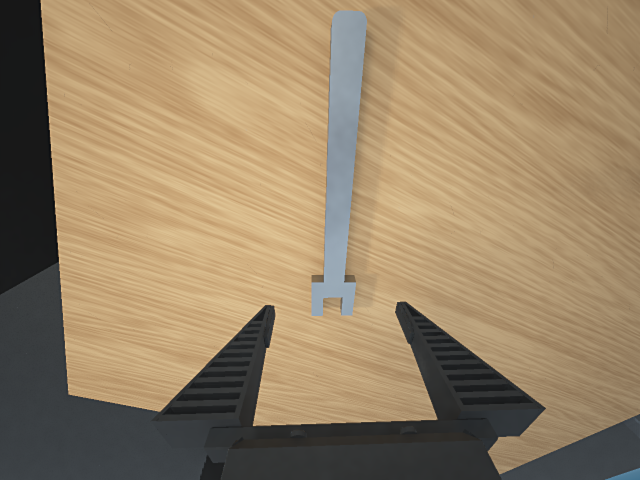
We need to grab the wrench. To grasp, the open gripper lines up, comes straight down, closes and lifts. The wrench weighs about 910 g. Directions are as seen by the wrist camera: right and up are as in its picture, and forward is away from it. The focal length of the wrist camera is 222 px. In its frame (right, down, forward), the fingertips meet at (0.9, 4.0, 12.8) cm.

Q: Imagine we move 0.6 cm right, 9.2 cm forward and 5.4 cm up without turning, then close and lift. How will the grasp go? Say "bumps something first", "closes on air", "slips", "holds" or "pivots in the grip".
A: closes on air
